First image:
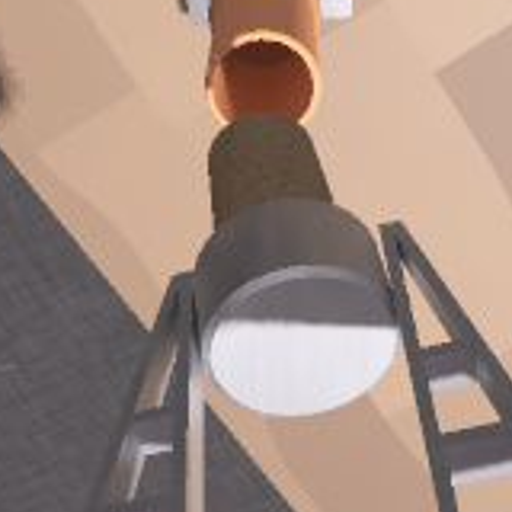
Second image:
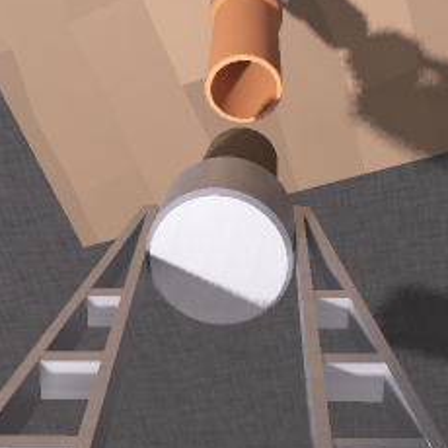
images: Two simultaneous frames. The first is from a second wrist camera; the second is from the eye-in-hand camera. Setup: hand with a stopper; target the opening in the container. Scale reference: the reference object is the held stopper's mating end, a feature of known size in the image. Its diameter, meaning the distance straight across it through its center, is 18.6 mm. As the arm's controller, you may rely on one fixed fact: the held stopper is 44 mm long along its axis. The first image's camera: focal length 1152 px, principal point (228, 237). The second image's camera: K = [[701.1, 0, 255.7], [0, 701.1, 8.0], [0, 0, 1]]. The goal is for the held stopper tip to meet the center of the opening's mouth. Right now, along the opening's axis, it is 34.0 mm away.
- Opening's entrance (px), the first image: (262, 88)
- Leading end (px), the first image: (261, 158)
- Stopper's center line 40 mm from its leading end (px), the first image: (298, 327)
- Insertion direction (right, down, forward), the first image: [0.03, -0.44, 0.90]
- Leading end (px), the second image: (241, 161)
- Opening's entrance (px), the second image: (243, 90)
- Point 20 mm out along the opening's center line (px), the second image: (242, 129)
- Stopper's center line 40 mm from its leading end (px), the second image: (221, 248)
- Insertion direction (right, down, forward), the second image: [0.00, -0.39, 0.92]
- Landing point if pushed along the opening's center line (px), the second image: (243, 89)
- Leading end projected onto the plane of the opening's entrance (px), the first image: (262, 88)
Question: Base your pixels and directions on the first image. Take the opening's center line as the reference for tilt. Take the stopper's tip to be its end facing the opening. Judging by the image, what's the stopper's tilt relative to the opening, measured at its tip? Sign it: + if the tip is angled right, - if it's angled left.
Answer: -8°
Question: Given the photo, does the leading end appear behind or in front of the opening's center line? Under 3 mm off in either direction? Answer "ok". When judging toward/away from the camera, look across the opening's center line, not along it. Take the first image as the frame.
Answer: ok
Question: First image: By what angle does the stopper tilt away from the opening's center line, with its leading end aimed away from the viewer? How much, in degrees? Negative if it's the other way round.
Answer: -11
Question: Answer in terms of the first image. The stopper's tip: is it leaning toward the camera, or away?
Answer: toward
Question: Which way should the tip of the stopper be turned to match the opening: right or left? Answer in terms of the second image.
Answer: Left
